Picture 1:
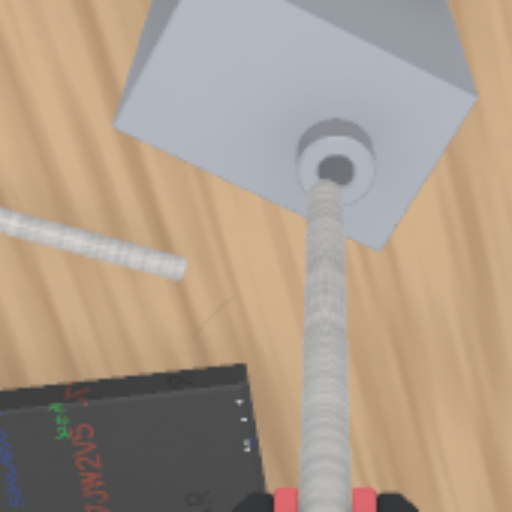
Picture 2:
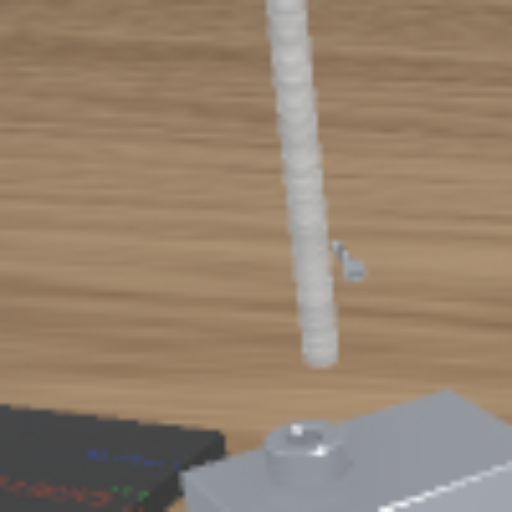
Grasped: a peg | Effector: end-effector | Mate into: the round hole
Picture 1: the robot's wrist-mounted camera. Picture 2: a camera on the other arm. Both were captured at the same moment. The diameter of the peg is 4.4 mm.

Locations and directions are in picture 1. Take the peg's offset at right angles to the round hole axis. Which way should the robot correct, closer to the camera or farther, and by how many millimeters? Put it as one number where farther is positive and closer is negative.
+3.0 mm
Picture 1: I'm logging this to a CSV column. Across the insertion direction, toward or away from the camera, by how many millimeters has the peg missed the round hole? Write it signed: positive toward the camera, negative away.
3.0
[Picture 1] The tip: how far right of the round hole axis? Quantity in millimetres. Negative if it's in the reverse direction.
-1.6
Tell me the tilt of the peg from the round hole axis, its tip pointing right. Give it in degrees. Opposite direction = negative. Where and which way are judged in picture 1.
+1
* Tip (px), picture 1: (325, 196)
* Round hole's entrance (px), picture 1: (336, 173)
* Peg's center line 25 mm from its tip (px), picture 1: (325, 318)
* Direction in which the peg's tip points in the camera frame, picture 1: [0.00, -0.32, 0.95]
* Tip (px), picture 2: (321, 359)
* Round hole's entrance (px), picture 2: (304, 435)
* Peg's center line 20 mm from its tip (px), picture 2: (307, 213)
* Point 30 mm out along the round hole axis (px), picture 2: (276, 223)
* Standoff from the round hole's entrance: 11.0 mm
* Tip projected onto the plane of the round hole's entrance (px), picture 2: (330, 434)
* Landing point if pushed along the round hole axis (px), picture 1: (323, 153)
